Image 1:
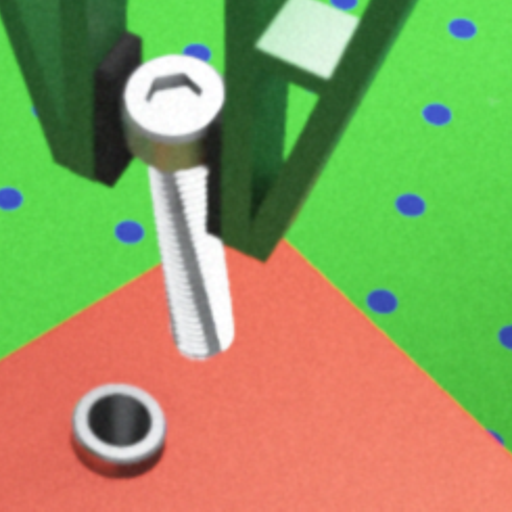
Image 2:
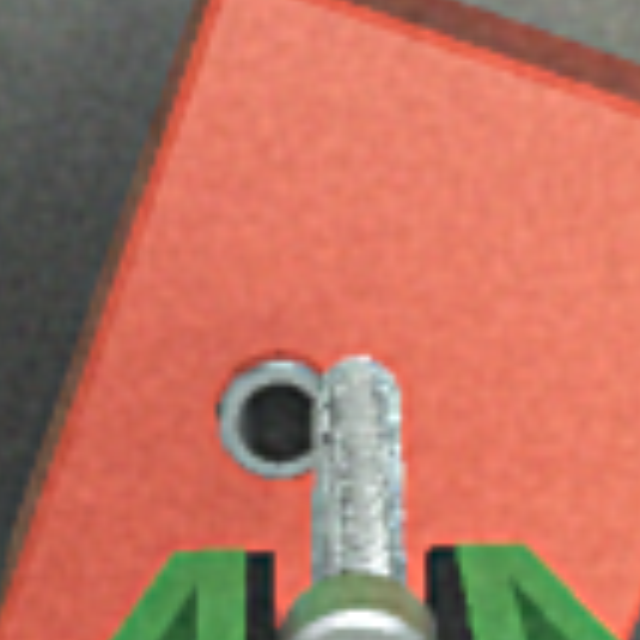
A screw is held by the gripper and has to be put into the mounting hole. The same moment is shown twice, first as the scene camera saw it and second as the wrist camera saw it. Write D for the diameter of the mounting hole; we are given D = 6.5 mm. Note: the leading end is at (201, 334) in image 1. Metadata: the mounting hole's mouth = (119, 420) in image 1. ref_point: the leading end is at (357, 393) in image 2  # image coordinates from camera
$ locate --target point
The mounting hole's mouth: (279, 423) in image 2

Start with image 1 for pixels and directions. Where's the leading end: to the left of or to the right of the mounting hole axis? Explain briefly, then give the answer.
Leading end at (201, 334), mounting hole at (119, 420)
Gap along the axis ≈ 11.9 mm
Pushed straight in, it lands at (193, 405)
Its miss has a component of 72.8 px to the right
Scale that way ≈ 10.17 px/mm
Offset = 72.8 / 10.17 = 7.2 mm
Final answer: right

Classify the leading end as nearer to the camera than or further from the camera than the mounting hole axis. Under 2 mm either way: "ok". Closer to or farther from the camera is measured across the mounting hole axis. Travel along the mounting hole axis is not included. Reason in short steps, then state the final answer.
Image 1: leading end at (201, 334), mounting hole at (119, 420)
Image 2: leading end at (357, 393), mounting hole at (279, 423)
Let g be the gap along the axis, d the offset away from image 1's camera, and s the offset to the right in image 1
s ≈ 7.2 mm
In image 1 it looks 9.0 mm out along the axis: 0.57 g + 0.82 d - 0.02 s = 9.0
In image 2 it looks -1.6 mm out along the axis: 0.29 g - 0.89 d - 0.34 s = -1.6
Solving: g = 11.9 mm, d = 2.9 mm
Final answer: further

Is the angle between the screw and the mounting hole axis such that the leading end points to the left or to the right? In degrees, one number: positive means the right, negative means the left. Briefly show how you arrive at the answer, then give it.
Leading end at (201, 334)
30 mm back along its center line: (181, 160)
If it were straight, that would be at (223, 133)
The difference has a component of 39.2 px to the left
At about 11.4 px/mm, that's 39.2 / 11.4 = 3.4 mm
Its back end leans asin(3.4 / 30) = 7° that way, so its leading end points to the right
Final answer: 7

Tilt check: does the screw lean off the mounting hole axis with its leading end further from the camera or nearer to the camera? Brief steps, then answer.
Leading end at (201, 334)
30 mm back along its center line: (181, 160)
If it were straight, that would be at (223, 133)
The difference has a component of 28.0 px nearer to the camera
At about 8.58 px/mm, that's 28.0 / 8.58 = 3.3 mm
Its back end leans asin(3.3 / 30) = 6° that way, so its leading end points further from the camera
Final answer: further

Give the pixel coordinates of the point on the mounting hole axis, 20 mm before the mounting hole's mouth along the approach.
(128, 298)

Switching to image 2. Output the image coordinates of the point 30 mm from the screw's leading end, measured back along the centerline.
(358, 600)

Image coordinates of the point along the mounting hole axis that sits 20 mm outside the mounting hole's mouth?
(288, 507)

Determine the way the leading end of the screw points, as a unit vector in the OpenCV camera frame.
[0.05, -0.48, 0.88]

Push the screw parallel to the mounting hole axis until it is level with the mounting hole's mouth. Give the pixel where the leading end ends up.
(348, 349)
